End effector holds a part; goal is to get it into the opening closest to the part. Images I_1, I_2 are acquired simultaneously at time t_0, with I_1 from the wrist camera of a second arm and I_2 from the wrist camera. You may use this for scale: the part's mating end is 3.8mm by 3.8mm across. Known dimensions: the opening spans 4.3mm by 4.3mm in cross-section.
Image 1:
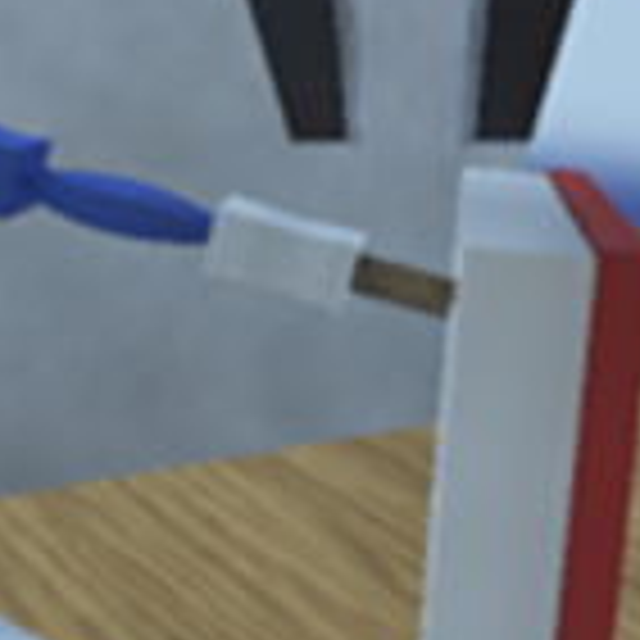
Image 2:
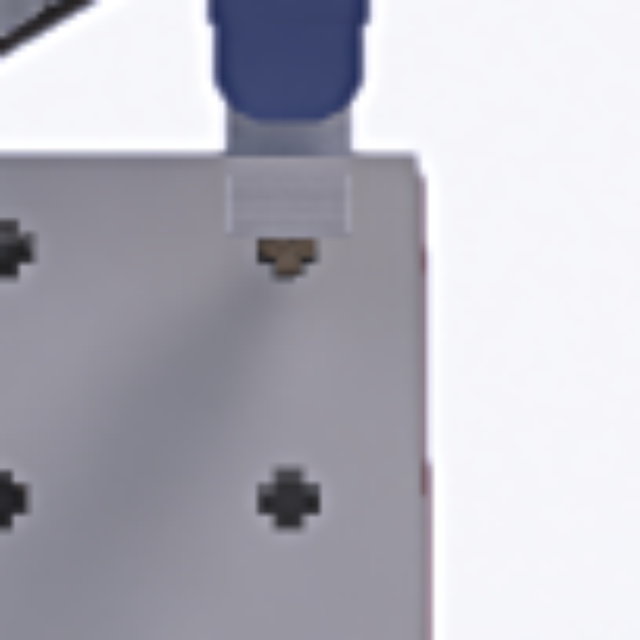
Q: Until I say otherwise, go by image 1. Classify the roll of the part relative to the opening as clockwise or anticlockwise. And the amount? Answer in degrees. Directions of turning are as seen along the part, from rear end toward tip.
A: Unclear from this view: somewhere between 23 degrees clockwise and 5 degrees anticlockwise. I'd look again from closer, or from another side.

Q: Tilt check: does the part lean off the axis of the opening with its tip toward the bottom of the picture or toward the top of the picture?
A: Down

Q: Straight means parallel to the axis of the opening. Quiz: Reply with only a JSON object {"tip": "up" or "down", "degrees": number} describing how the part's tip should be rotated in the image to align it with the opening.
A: {"tip": "up", "degrees": 11}

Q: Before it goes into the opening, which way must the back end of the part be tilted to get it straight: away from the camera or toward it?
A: The back end must be tilted 3° away from the camera.

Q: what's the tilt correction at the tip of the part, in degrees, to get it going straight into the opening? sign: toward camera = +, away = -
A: +3°

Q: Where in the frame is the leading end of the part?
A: (452, 299)

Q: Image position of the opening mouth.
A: (457, 299)

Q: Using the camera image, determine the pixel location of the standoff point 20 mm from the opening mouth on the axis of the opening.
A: (258, 281)

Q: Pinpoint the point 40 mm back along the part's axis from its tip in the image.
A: (67, 190)

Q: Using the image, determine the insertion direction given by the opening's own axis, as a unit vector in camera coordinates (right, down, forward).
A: [1.00, 0.09, -0.03]

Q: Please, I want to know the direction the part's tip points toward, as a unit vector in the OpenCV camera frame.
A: [0.96, 0.27, 0.00]

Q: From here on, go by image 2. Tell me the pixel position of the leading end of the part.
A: (288, 247)

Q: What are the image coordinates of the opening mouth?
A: (288, 248)

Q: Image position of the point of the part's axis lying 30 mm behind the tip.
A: (288, 71)

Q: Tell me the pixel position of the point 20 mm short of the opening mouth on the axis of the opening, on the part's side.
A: (287, 192)

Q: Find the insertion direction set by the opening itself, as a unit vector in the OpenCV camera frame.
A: [0.00, 0.26, 0.97]

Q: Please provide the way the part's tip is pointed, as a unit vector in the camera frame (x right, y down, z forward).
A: [0.00, 0.43, 0.90]

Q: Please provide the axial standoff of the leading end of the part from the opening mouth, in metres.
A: 0.0004 m

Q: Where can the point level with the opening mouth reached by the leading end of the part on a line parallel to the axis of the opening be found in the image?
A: (288, 248)

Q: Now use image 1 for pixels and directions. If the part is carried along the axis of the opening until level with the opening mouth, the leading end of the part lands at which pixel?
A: (457, 300)
